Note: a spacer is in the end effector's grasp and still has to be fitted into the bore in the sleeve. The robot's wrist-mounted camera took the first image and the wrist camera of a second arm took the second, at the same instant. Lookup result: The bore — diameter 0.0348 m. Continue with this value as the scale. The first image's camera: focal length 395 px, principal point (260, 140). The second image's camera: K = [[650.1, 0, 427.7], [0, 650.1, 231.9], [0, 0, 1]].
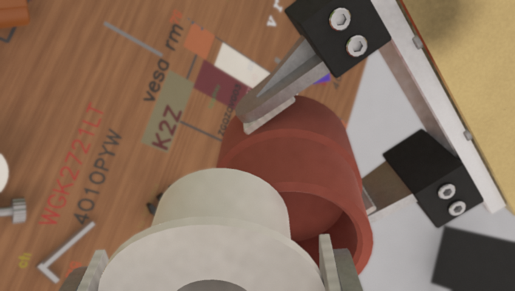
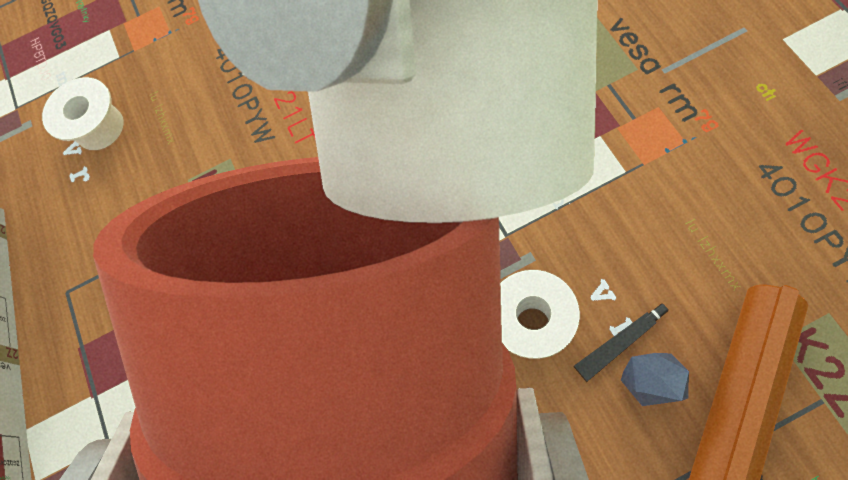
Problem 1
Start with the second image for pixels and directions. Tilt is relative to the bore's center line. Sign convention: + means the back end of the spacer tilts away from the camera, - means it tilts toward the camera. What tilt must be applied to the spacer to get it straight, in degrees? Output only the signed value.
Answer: +2

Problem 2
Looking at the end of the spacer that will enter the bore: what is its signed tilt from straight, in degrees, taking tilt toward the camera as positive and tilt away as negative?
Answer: -2°

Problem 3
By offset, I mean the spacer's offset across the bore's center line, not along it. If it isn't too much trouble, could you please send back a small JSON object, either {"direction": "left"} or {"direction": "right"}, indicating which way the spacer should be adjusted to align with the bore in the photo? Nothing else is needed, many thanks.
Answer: {"direction": "left"}

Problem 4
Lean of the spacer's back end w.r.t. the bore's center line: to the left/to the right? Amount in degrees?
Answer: 1 degree left

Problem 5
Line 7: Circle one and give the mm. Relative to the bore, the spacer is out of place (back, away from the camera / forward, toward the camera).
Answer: Back, away from the camera, 7 mm

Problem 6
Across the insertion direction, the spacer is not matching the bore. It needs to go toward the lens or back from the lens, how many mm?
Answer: Toward the lens, 7 mm.
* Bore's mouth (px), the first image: (289, 248)
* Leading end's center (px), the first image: (222, 222)
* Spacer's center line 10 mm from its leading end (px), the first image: (219, 253)
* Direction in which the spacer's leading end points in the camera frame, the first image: [-0.01, -0.51, 0.86]
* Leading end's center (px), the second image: (456, 169)
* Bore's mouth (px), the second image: (304, 206)
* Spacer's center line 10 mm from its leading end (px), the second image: (451, 86)
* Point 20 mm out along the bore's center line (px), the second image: (276, 14)
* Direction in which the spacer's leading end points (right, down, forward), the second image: [0.08, 0.91, 0.40]
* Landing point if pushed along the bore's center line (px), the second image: (457, 175)
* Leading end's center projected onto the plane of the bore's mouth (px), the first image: (223, 220)

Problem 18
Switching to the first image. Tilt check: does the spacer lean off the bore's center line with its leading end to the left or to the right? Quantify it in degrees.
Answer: 2 degrees left

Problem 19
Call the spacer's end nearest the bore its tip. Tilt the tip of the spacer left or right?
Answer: Right
